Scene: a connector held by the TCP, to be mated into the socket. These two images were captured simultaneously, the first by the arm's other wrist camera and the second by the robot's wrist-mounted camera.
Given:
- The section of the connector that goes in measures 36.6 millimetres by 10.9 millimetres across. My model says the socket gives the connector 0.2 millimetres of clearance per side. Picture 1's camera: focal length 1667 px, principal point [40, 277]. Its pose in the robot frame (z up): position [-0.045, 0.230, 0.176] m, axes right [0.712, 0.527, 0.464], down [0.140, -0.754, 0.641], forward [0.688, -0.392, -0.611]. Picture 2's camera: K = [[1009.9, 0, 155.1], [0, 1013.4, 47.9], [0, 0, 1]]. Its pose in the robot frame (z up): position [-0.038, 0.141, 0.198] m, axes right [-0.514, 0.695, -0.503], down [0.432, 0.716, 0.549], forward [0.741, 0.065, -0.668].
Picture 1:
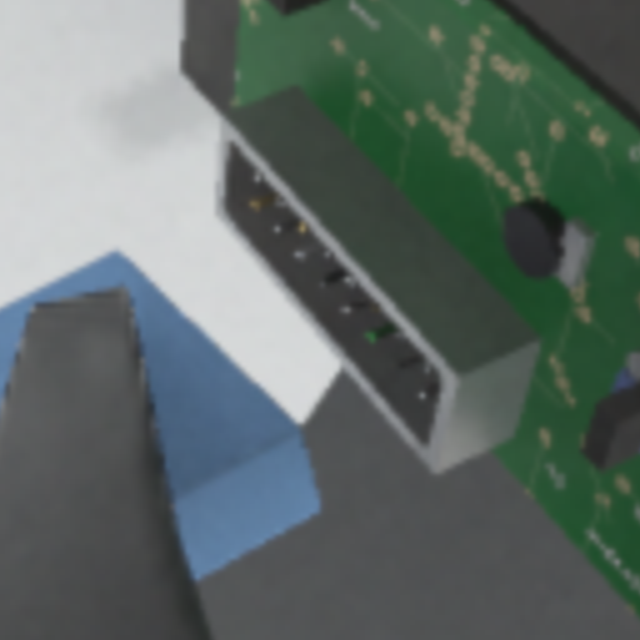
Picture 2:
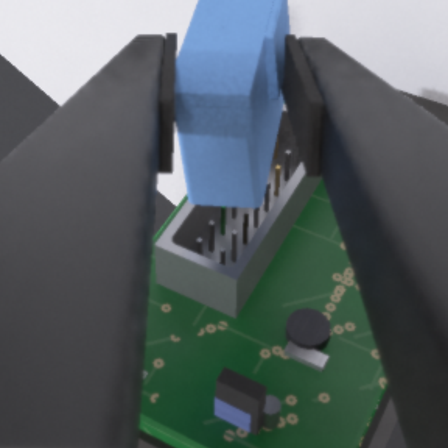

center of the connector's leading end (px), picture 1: [212, 368]
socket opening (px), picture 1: [323, 286]
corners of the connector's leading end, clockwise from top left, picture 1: [115, 243], [300, 423], [324, 514], [141, 325]
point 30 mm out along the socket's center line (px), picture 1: [59, 402]
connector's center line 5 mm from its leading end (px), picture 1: [167, 392]
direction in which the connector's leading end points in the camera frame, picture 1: [0.88, -0.44, 0.19]
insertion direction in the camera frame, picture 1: [0.89, -0.36, 0.29]
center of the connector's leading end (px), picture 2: [244, 126]
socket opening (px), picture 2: [251, 179]
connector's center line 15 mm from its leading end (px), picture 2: [235, 48]
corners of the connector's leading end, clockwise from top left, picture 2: [230, 57], [293, 58], [261, 210], [187, 205]
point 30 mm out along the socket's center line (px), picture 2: [257, 39]
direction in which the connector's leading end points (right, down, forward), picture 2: [0.14, 0.82, 0.56]
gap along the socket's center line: 15.3 mm
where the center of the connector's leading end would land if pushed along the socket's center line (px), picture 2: [242, 194]
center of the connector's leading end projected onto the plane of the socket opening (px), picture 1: [344, 310]
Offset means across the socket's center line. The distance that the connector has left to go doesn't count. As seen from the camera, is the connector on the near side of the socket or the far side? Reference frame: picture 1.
near
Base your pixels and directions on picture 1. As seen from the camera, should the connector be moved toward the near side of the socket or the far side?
far
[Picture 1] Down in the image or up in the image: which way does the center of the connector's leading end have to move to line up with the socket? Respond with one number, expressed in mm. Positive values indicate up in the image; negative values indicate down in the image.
2.9
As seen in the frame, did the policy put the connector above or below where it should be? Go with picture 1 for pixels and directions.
Below
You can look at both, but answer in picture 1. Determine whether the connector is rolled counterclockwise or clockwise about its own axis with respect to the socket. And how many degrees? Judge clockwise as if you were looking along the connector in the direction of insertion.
17.1 degrees counterclockwise
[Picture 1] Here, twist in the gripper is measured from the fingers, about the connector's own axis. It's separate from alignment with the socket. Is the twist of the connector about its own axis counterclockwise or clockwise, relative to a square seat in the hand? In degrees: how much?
11.5 degrees clockwise
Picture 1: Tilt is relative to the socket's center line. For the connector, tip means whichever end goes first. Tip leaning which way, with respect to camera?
Toward the camera.
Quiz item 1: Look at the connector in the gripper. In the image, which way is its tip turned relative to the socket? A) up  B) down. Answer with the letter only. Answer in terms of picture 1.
A
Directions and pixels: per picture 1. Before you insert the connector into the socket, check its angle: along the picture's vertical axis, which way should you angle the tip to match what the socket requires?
Down
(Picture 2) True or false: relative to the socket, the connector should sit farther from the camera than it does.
True
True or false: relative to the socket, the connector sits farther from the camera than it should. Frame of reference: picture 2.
False
